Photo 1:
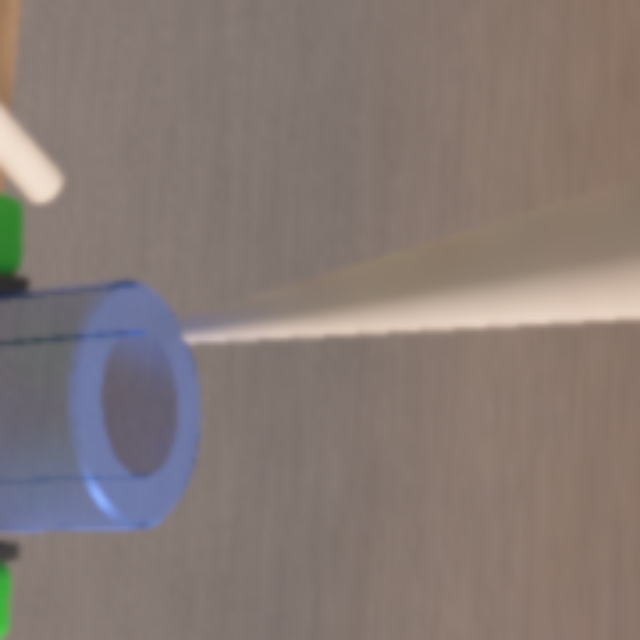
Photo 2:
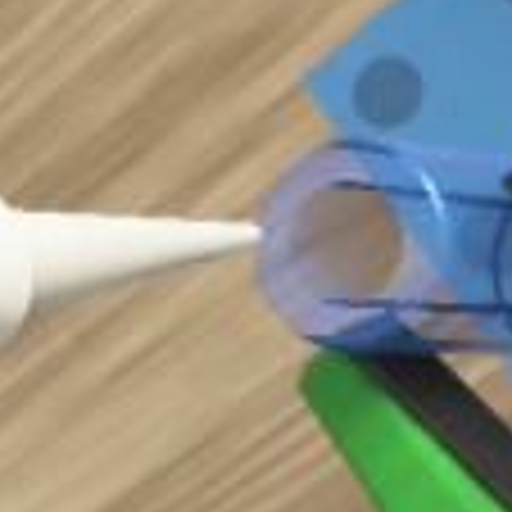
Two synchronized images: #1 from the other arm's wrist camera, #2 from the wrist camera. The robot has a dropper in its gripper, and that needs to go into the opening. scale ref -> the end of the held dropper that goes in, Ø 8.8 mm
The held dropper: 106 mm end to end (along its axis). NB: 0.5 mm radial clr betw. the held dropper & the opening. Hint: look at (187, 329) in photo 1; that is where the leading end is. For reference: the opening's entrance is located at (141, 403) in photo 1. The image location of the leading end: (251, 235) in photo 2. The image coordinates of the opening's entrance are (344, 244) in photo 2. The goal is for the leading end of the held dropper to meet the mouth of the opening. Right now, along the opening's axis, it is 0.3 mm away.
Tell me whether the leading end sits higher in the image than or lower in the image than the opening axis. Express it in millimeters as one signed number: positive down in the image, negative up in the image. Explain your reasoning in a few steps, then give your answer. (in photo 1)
Leading end at (187, 329), opening at (141, 403)
Gap along the axis ≈ 0.3 mm
Pushed straight in, it lands at (184, 330)
Its miss has a component of 70.2 px up in the image
Scale that way ≈ 14.85 px/mm
Offset = 70.2 / 14.85 = 4.7 mm
Answer: -4.7

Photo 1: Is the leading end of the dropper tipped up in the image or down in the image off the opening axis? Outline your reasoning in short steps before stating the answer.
Leading end at (187, 329)
30 mm back along its center line: (601, 256)
If it were straight, that would be at (620, 293)
The difference has a component of 37.2 px up in the image
At about 16.8 px/mm, that's 37.2 / 16.8 = 2.2 mm
Its tail end leans asin(2.2 / 30) = 4° that way, so its leading end points down in the image
Answer: down

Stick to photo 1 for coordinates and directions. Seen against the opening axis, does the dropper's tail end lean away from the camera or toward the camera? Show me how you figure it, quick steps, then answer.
If it were straight, the dropper would be seen about 60° from end-on
It's seen about 56° from end-on
Its tail end leans 60 - 56 = 4° toward the camera, so its leading end points away from the camera
Answer: toward

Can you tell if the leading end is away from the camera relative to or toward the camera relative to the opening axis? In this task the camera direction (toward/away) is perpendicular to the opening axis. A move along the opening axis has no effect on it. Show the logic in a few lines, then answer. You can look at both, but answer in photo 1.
Photo 1: leading end at (187, 329), opening at (141, 403)
Photo 2: leading end at (251, 235), opening at (344, 244)
Let g be the gap along the axis, d the offset away from photo 1's camera, and s the offset downward in photo 1
s ≈ -4.7 mm
In photo 1 it looks 3.5 mm out along the axis: 0.86 g + 0.52 d + 0.01 s = 3.5
In photo 2 it looks -0.1 mm across the axis (down is positive): -0.6 d - 0.8 s = -0.1
Solving: g = 0.2 mm, d = 6.4 mm
Answer: away
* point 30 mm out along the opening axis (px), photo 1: (588, 376)
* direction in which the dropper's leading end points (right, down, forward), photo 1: [-0.78, 0.12, 0.62]
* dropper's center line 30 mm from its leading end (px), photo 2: (23, 263)
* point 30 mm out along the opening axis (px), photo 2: (112, 225)
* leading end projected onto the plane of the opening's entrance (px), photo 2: (253, 235)

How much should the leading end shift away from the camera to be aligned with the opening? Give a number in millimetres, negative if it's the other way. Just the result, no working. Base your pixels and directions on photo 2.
-8.0

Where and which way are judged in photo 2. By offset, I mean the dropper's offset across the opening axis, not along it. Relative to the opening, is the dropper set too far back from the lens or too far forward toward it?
Too far back from the lens, 8.0 mm.
